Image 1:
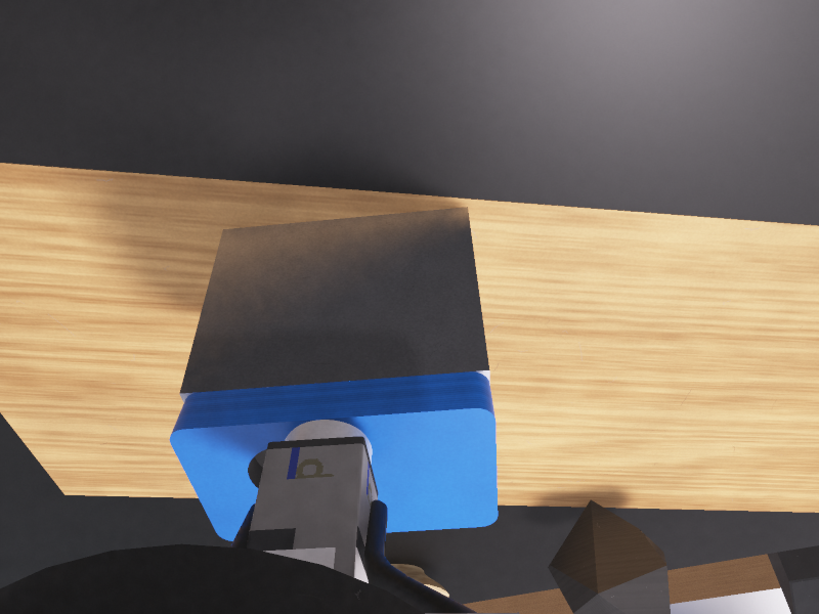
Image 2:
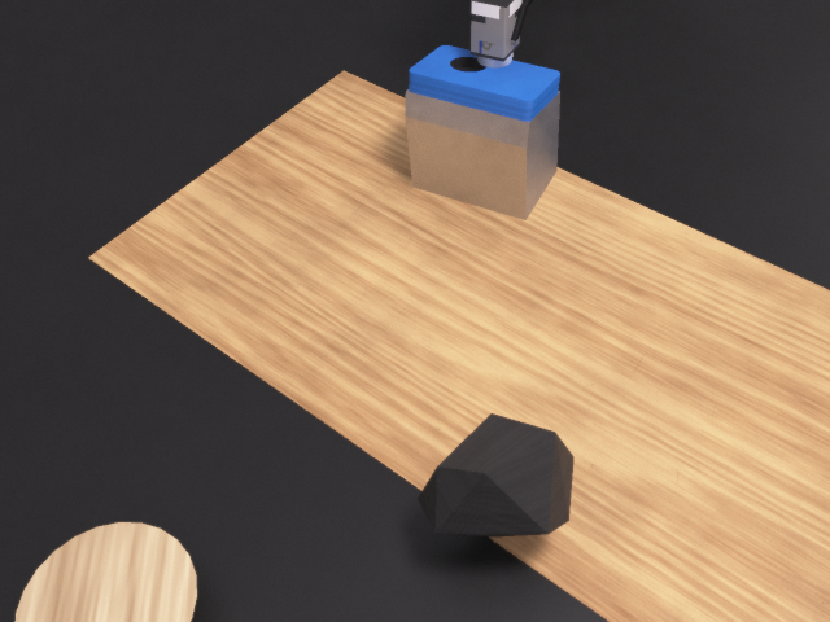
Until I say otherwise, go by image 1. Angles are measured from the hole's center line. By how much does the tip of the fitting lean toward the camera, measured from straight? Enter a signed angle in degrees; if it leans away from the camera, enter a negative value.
4.4°
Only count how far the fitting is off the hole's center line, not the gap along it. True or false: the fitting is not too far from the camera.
True
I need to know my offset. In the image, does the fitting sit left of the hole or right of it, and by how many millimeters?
Right of it, 7.1 mm
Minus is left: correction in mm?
-7.1 mm
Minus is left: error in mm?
7.1 mm
